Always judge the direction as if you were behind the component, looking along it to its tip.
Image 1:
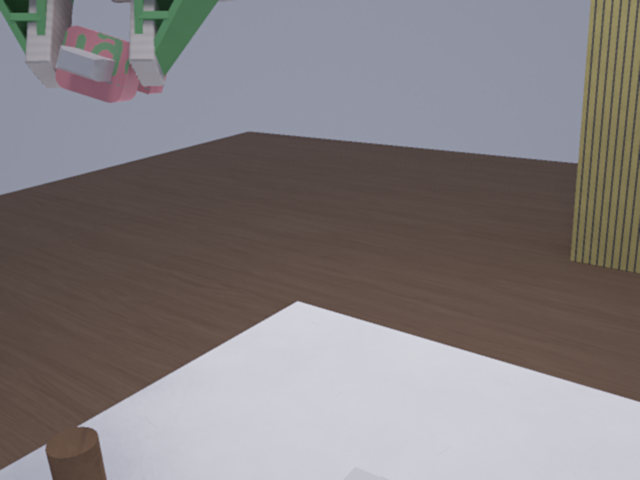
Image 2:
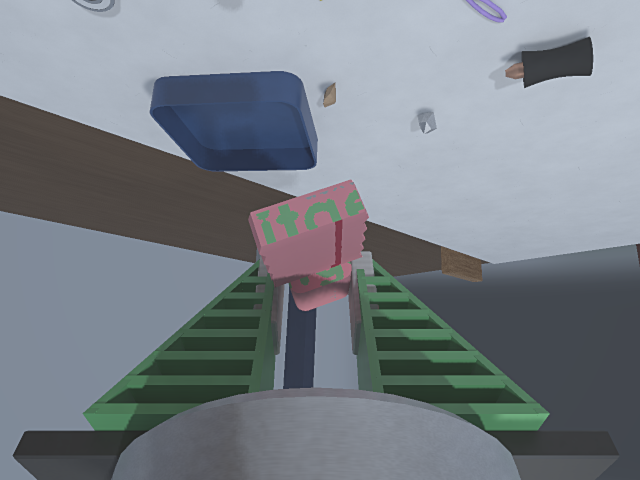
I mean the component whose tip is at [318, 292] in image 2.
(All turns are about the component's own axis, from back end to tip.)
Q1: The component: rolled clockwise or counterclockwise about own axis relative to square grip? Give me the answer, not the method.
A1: Counterclockwise
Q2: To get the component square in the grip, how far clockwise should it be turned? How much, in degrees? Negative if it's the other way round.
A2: 19
